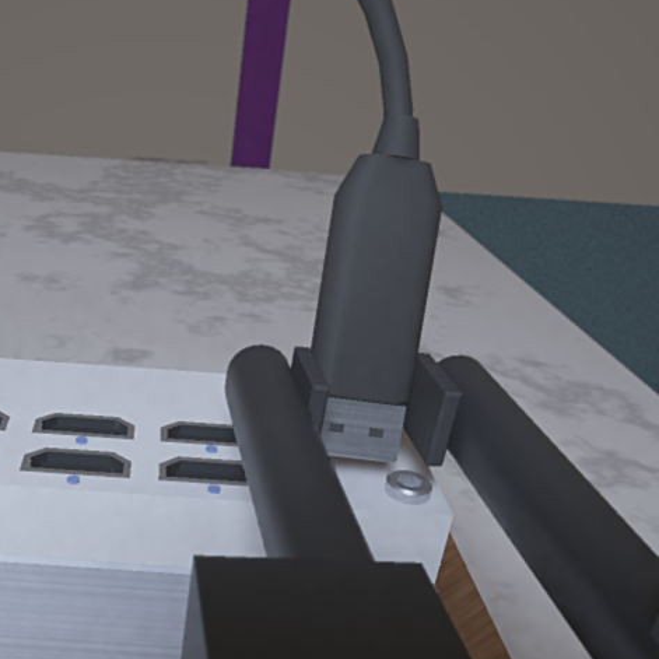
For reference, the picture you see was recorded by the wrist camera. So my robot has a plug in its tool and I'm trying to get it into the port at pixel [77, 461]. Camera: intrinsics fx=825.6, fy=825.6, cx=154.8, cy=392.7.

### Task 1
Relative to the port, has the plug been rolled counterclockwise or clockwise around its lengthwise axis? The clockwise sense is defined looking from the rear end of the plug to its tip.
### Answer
Counterclockwise
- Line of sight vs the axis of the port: 58°
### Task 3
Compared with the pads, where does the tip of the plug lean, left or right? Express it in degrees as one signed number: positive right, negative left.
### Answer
-5
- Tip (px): [347, 455]
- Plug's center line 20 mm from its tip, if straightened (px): [371, 335]
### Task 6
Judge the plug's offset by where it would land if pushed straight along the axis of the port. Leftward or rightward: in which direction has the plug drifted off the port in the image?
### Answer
Rightward
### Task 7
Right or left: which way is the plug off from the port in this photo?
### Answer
It's off to the right.
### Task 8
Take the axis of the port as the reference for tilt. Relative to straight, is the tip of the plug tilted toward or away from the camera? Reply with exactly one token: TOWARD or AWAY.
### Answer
TOWARD
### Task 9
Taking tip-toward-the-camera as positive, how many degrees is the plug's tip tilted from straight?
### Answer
21 degrees
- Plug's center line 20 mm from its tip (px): [368, 326]
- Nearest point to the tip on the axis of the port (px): [77, 438]
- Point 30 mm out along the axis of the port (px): [81, 278]
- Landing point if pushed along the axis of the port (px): [342, 478]
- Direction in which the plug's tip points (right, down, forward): [-0.13, 0.99, 0.10]
